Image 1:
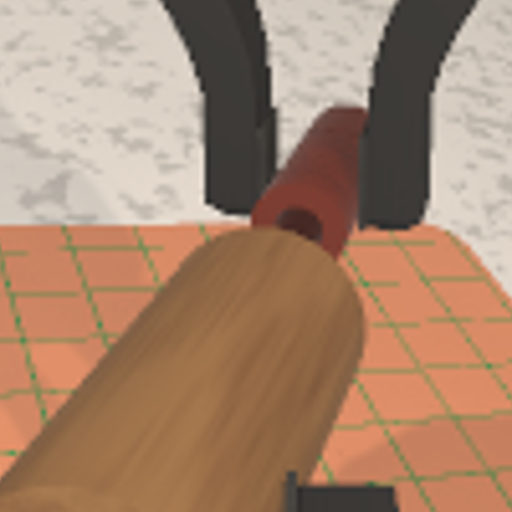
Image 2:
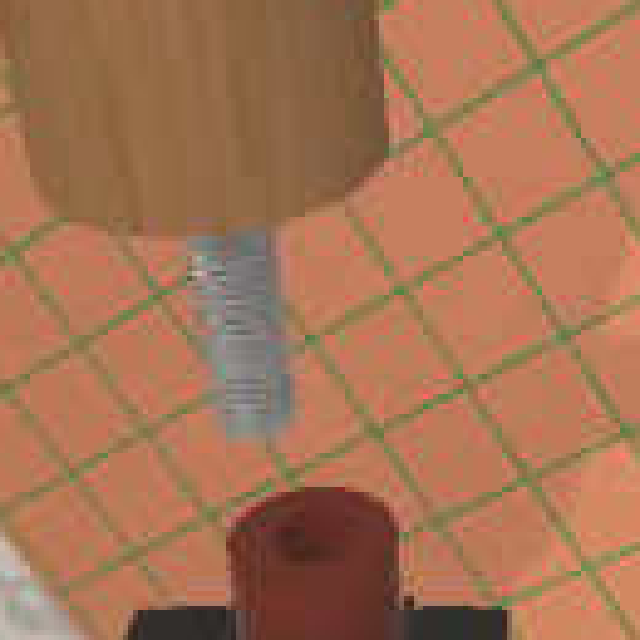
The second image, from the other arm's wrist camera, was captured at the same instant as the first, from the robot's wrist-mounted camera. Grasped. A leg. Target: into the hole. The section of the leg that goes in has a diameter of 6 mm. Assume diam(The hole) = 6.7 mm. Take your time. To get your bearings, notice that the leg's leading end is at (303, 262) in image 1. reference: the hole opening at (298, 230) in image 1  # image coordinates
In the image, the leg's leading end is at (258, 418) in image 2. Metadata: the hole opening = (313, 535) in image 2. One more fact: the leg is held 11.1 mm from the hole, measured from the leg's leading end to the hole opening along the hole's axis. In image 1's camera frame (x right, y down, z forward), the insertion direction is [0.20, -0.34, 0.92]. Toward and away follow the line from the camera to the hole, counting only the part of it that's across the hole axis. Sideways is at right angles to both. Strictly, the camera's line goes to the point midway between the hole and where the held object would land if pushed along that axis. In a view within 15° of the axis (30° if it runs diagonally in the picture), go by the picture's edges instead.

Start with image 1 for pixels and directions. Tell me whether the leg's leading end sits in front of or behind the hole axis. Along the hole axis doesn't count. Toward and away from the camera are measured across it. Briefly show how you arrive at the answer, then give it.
Image 1: tip at (303, 262), hole at (298, 230)
Image 2: tip at (258, 418), hole at (313, 535)
Let g be the gap along the axis, d the offset away from image 1's camera, and s the offset to the right in image 1
s ≈ 2.5 mm
In image 1 it looks 3.1 mm out along the axis: 0.44 g + 0.9 d - 0.01 s = 3.1
In image 2 it looks 8.9 mm out along the axis: 0.8 g + 0.47 d + 0.36 s = 8.9
Solving: g = 11.2 mm, d = -2.0 mm
Answer: In front

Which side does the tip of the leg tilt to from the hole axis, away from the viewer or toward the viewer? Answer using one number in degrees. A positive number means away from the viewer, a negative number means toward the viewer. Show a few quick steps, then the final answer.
Tip at (303, 262)
50 mm back along its center line: (191, 443)
If it were straight, that would be at (180, 490)
The difference has a component of 44.2 px toward the viewer
At about 9.25 px/mm, that's 44.2 / 9.25 = 4.8 mm
Its rear end leans asin(4.8 / 50) = 6° that way, so its tip points away from the viewer
Answer: +6

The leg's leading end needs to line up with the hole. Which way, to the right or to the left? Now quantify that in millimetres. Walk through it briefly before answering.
Tip at (303, 262), hole at (298, 230)
Gap along the axis ≈ 11.1 mm
Pushed straight in, it lands at (321, 228)
Its miss has a component of 19.2 px to the right
Scale that way ≈ 7.58 px/mm
Offset = 19.2 / 7.58 = 2.5 mm
Answer: 2.5 mm left
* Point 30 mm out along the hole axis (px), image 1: (238, 333)
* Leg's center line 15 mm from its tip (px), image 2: (229, 239)
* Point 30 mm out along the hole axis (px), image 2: (280, 173)
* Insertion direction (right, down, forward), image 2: [0.00, 0.89, 0.45]
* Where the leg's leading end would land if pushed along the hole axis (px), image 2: (271, 540)

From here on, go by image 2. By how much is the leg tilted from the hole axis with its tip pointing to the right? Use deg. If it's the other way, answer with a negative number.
+2
